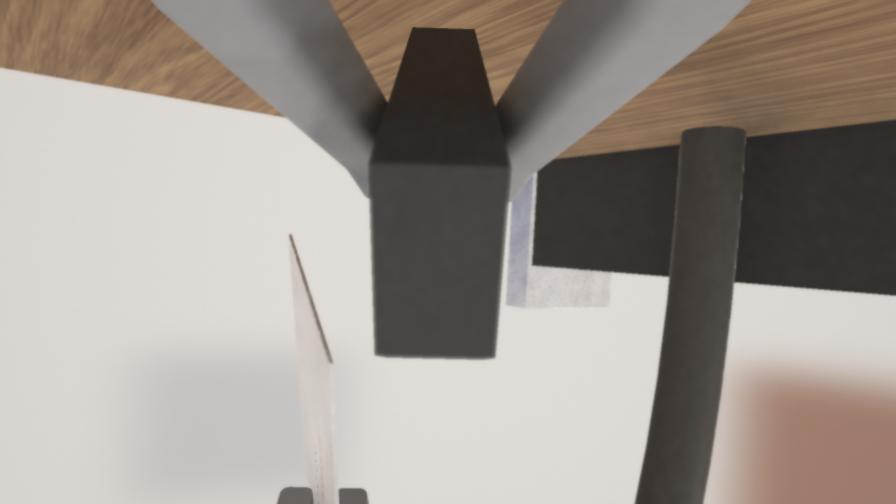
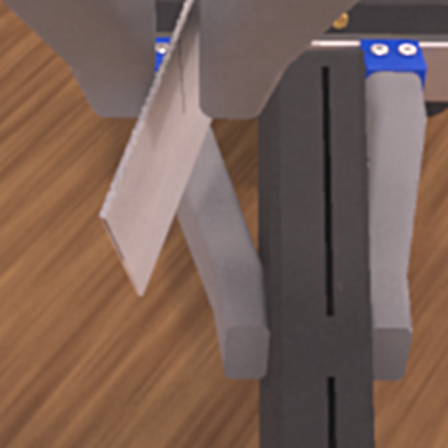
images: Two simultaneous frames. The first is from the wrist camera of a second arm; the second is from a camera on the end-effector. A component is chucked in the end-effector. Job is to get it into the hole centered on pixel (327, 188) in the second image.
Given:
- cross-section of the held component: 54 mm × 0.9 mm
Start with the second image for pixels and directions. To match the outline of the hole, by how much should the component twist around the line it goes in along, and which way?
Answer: Anticlockwise, 20°.
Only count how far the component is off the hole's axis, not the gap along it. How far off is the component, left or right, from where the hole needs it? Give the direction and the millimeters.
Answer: 30 mm left
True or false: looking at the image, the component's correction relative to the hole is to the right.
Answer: True
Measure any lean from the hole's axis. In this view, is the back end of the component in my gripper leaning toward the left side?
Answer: Yes
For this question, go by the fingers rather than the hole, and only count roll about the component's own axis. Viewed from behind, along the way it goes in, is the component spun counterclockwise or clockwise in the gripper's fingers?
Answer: clockwise
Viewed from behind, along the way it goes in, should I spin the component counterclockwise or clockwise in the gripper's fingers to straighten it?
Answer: counterclockwise
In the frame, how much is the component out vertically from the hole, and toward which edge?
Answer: 2 mm, toward the top edge
